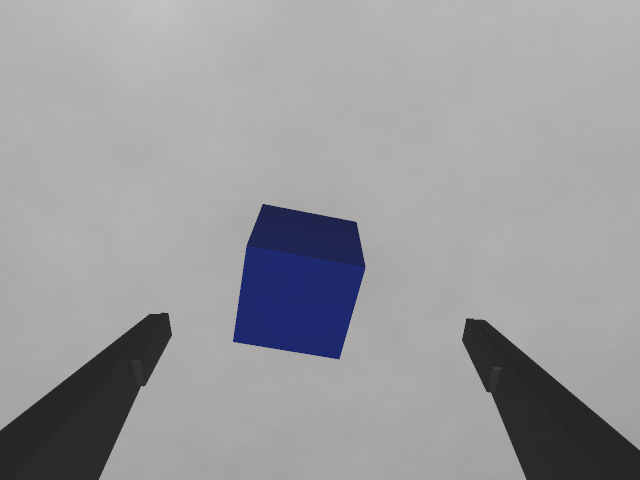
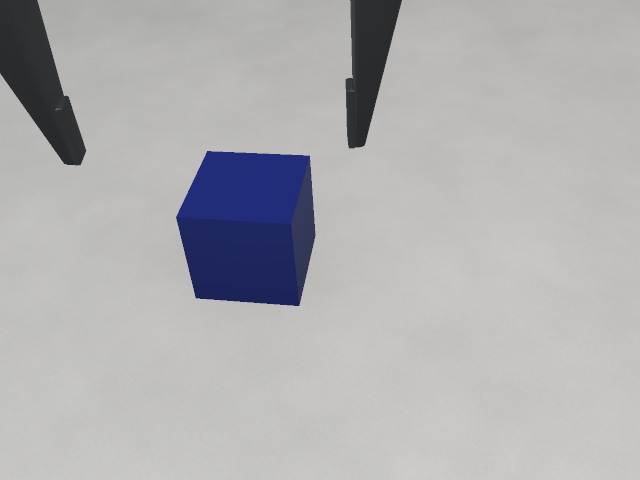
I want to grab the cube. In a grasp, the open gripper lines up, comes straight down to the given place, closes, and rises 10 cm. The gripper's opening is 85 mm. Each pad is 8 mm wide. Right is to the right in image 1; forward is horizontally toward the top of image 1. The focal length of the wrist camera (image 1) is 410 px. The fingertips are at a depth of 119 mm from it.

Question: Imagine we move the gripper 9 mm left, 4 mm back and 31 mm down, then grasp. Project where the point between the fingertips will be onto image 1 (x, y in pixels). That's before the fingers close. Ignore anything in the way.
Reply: (294, 283)

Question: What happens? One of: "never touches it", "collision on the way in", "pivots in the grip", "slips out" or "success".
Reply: success

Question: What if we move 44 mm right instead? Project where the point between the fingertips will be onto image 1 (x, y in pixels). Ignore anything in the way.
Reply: (469, 326)

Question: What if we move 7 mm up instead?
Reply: (317, 341)

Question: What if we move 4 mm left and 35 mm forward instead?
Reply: (300, 212)
